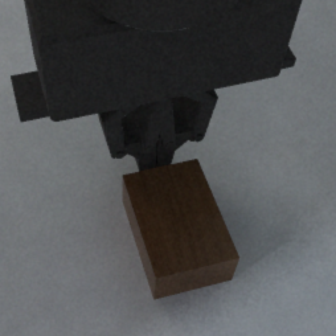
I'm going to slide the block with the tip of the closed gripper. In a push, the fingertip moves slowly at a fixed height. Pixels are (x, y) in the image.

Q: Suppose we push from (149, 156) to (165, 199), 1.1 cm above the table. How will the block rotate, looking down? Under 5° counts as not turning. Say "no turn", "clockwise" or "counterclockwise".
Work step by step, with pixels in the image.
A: In the image, it goes mostly down.
The center of mass is at (176, 226).
The push's line passes through the center of mass.
Pushing down, through the center of mass, slides it with almost no turn.
Answer: no turn
